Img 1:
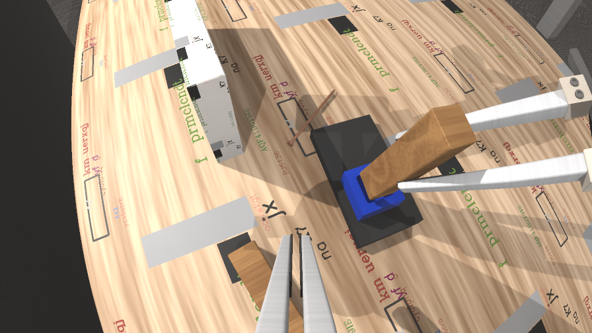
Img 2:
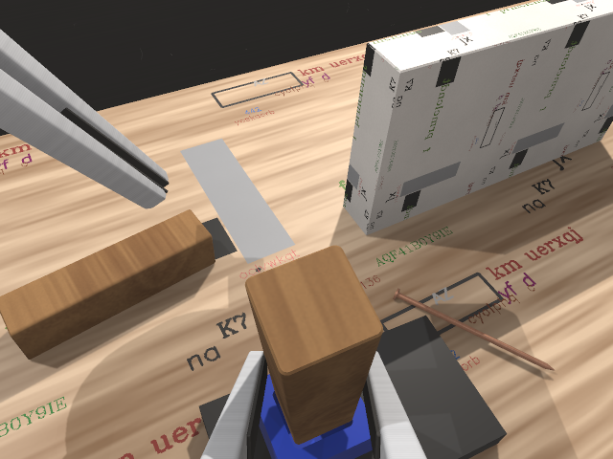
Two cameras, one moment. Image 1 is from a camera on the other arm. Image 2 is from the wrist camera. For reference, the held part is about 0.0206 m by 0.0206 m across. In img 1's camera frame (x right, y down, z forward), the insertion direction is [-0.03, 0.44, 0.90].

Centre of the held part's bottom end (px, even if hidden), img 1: [376, 182]
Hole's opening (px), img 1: [375, 185]
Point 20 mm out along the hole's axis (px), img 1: [383, 173]
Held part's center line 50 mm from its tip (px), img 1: [416, 154]
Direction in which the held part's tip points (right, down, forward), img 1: [-0.21, 0.36, 0.91]
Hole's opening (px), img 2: [312, 407]
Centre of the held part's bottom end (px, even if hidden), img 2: [313, 402]
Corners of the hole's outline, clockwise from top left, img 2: [270, 391], [327, 368], [355, 424], [295, 451]
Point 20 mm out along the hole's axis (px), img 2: [315, 382]
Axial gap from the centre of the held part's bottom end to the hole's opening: 4 mm
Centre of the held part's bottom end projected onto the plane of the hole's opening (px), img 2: [312, 407]
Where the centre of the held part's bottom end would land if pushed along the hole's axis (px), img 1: [375, 185]
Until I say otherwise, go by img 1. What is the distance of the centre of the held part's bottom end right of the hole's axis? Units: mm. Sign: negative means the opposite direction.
0
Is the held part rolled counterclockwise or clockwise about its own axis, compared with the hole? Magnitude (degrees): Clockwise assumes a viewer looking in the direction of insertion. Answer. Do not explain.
Clockwise, 1°
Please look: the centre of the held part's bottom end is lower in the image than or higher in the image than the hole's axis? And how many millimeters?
0 mm
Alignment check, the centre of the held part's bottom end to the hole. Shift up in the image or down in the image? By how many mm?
0 mm
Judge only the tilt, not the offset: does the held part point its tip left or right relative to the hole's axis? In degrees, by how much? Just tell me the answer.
Left, 10°
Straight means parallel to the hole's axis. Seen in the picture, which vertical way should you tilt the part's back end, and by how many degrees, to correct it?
Up, 4°
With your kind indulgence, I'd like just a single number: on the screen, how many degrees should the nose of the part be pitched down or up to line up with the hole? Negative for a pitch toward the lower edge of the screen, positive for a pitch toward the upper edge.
-4°
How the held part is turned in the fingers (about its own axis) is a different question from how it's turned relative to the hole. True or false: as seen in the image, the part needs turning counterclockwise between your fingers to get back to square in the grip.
False
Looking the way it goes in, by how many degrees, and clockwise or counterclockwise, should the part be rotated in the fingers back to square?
It should be rotated 23° clockwise back to square.
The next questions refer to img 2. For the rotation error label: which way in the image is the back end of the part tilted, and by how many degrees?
Left, 2°
